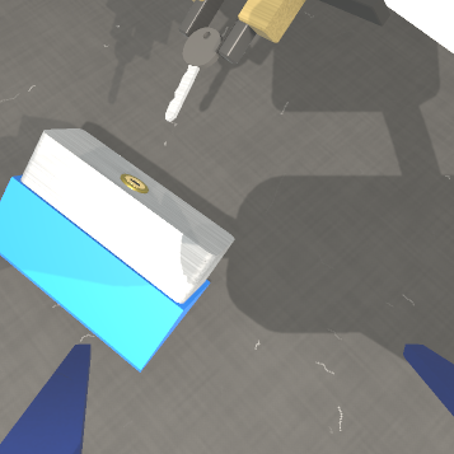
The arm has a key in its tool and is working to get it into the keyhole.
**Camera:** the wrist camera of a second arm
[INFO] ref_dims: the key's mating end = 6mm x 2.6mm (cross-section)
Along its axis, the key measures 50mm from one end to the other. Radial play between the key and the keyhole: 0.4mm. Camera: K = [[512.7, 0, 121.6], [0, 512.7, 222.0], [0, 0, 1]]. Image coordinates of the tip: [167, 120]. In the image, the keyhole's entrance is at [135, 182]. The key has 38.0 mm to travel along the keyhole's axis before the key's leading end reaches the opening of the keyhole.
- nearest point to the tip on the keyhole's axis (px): [170, 121]
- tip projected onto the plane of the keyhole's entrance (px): [131, 182]
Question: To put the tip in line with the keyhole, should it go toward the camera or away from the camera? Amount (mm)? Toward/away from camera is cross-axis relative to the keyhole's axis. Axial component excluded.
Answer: away, 2.8 mm
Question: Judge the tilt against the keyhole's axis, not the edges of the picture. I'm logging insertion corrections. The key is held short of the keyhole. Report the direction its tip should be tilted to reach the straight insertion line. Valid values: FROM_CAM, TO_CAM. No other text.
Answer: FROM_CAM
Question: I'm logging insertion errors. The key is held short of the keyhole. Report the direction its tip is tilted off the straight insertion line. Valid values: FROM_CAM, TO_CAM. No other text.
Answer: TO_CAM
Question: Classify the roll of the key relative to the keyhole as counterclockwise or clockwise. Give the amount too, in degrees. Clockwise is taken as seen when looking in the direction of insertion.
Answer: Can't tell exactly from this view: somewhere between 65° clockwise and 14° clockwise. A closer look or another angle would help.
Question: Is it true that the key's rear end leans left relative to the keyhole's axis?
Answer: yes
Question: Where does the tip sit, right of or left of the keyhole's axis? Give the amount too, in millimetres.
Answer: left, 1.5 mm
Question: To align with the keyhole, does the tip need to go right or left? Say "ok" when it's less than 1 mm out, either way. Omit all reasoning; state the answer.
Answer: right
